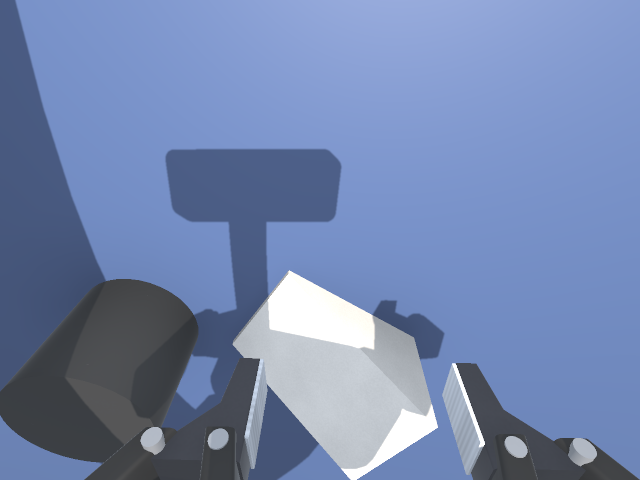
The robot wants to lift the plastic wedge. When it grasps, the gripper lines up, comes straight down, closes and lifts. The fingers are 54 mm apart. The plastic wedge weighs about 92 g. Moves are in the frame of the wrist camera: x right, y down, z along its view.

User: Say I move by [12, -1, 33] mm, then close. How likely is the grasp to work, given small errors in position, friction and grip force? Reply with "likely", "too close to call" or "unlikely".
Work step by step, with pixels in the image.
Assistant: Open fingertips: [308, 341] and [446, 344]
Their height above the table: 29 mm
Way in: clear.
Between the pads: nothing. They close 5 mm to the side of it.
Answer: unlikely
